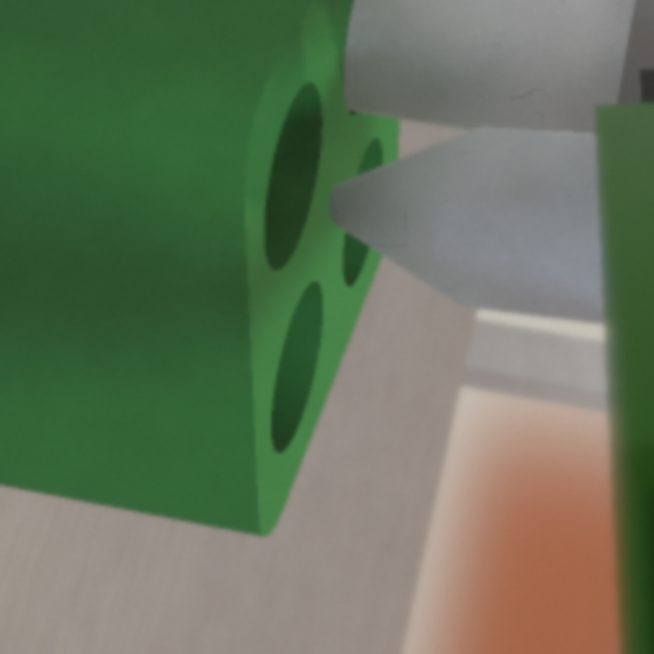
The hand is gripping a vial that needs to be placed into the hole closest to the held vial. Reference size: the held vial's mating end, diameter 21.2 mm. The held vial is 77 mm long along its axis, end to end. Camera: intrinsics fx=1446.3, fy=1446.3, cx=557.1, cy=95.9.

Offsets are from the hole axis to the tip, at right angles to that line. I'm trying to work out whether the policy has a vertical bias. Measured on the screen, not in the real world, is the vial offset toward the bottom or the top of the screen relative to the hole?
Bottom
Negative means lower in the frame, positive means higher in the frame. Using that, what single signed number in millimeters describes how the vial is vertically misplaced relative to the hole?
-2.3 mm
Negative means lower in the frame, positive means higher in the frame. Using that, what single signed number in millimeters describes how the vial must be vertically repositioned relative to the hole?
+2.3 mm
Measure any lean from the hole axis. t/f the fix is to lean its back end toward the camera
false
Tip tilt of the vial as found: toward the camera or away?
As found, the tip is tilted 21° away from the camera.
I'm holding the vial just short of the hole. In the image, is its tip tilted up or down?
Down
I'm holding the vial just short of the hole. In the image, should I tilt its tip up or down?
Up
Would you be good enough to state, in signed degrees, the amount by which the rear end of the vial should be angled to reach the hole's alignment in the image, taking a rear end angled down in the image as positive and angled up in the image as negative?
+4°
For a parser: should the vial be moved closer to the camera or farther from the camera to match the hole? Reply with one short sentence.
It should be moved closer to the camera.
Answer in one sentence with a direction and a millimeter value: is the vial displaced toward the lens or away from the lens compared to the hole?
It is displaced 9.6 mm away from the lens.
